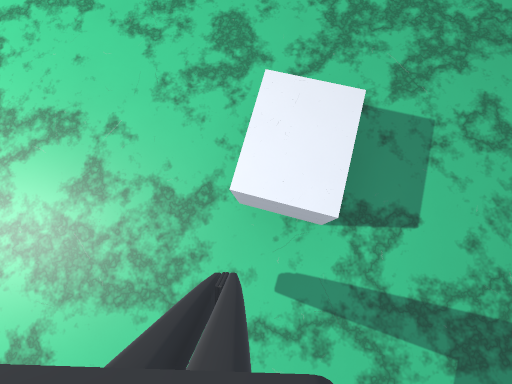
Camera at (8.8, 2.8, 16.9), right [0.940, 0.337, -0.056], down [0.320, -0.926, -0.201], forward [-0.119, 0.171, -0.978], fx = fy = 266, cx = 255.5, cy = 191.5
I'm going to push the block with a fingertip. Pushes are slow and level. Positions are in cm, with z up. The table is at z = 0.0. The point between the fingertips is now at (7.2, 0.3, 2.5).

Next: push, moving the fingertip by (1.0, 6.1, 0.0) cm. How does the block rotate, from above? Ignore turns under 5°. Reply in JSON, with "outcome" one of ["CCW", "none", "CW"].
{"outcome": "none"}
